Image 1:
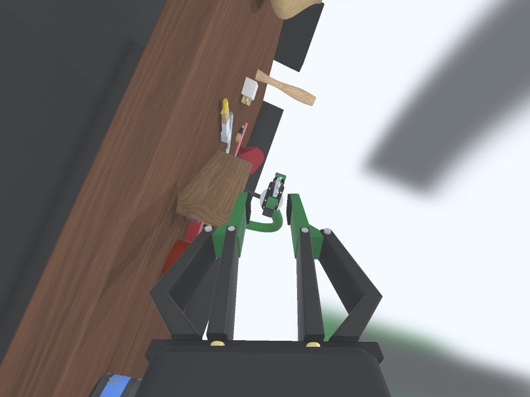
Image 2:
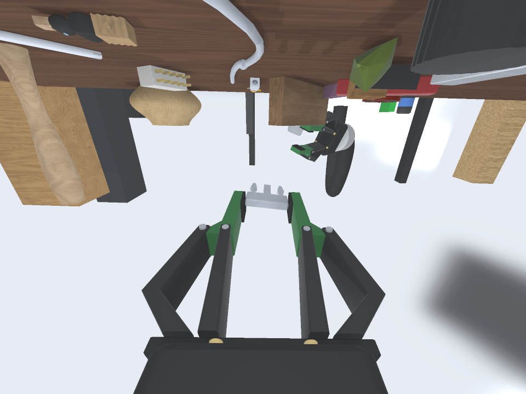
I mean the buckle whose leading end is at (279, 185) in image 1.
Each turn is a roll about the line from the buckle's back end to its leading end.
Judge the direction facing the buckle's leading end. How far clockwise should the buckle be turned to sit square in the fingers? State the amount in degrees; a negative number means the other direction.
6
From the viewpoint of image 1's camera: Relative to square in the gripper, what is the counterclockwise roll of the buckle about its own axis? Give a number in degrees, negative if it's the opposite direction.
6
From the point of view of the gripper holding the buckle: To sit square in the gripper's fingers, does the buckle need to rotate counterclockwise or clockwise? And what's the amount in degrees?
counterclockwise, 6°
